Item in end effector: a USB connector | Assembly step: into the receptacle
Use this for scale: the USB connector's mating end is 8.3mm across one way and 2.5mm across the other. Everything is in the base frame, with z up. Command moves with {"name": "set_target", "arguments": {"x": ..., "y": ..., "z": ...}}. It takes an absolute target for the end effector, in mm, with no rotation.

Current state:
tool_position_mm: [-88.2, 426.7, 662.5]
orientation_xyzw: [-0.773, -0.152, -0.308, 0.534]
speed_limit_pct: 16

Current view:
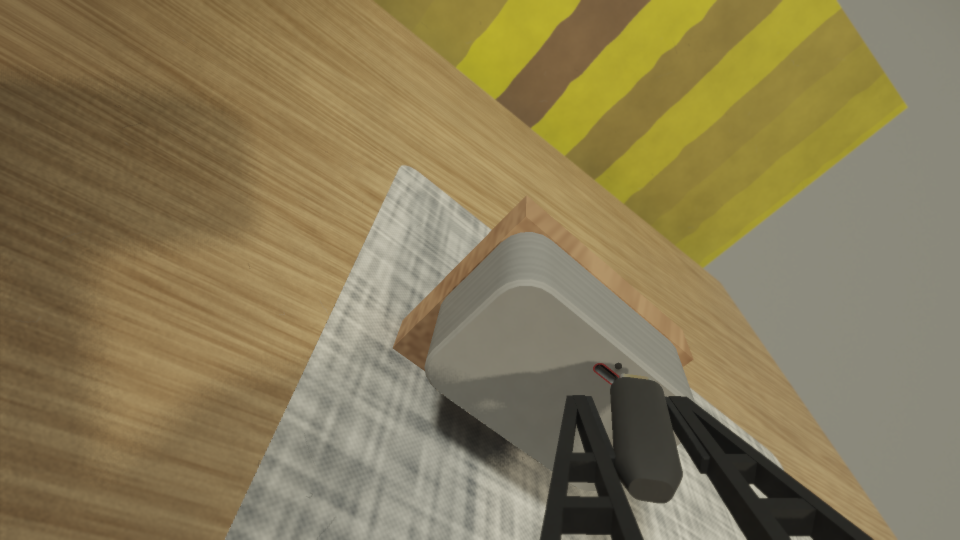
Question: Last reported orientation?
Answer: [-0.773, -0.152, -0.308, 0.534]
